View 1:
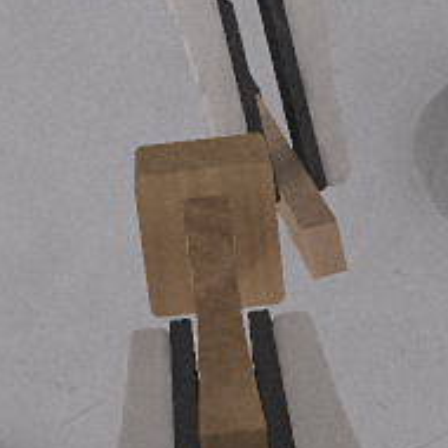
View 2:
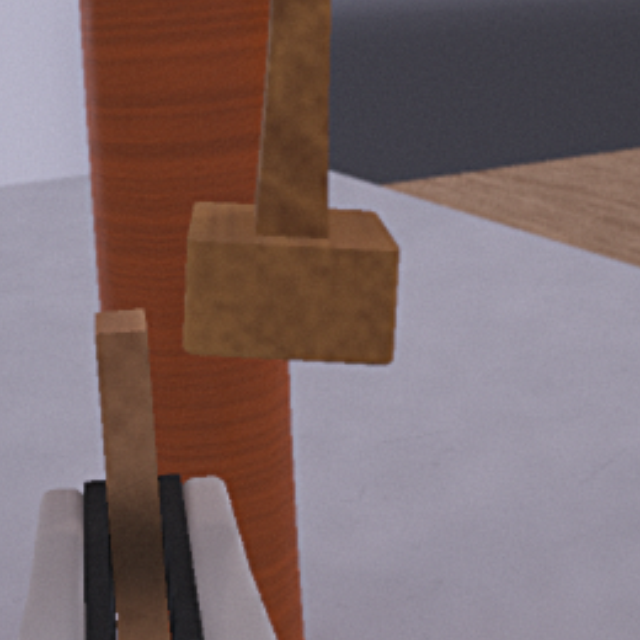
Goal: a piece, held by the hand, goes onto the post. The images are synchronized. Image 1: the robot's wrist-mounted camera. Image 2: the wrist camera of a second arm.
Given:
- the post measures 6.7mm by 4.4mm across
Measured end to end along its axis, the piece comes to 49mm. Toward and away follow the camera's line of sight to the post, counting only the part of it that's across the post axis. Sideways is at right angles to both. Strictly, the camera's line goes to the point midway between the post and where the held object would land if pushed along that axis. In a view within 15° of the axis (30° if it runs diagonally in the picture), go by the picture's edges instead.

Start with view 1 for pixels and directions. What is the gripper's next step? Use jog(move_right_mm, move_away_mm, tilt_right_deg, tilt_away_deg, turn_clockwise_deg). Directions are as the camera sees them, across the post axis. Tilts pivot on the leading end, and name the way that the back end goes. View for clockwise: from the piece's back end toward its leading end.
jog(10.5, 12.6, 6, 0, -6)
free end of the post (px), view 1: [325, 250]
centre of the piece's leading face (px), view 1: [206, 206]
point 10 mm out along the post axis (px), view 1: [347, 289]
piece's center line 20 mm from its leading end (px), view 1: [216, 295]
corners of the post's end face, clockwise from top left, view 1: [302, 230], [337, 221], [347, 270], [312, 279]
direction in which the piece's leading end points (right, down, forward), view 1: [-0.02, -0.28, 0.96]
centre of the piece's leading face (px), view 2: [283, 329]
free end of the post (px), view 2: [120, 321]
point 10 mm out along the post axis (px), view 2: [111, 208]
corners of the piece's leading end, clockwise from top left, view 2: [190, 298], [369, 308], [395, 367], [182, 355]
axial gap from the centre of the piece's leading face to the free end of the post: 1.2 mm
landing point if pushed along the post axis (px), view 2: [284, 344]
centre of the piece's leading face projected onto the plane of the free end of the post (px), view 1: [205, 202]
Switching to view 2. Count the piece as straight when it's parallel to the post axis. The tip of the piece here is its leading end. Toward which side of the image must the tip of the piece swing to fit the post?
Right
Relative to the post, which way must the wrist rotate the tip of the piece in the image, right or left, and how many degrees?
Right, 6 degrees
